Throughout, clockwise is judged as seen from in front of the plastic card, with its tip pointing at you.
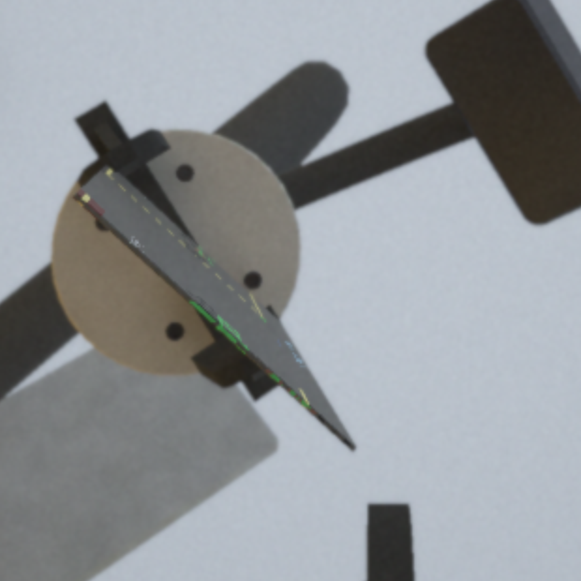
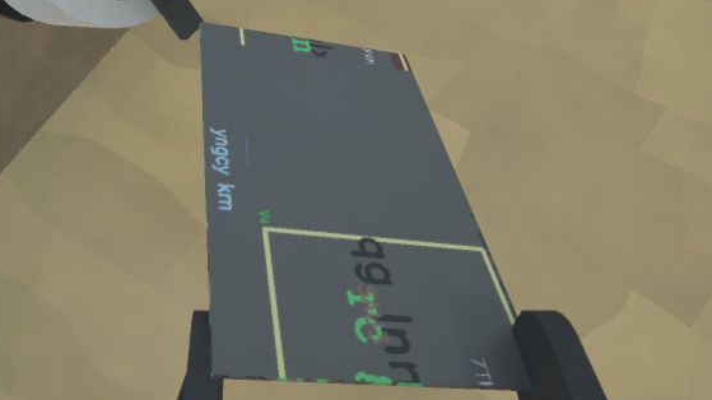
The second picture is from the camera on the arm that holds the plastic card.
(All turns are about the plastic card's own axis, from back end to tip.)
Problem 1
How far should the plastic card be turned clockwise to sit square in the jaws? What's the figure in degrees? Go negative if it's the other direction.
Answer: +14
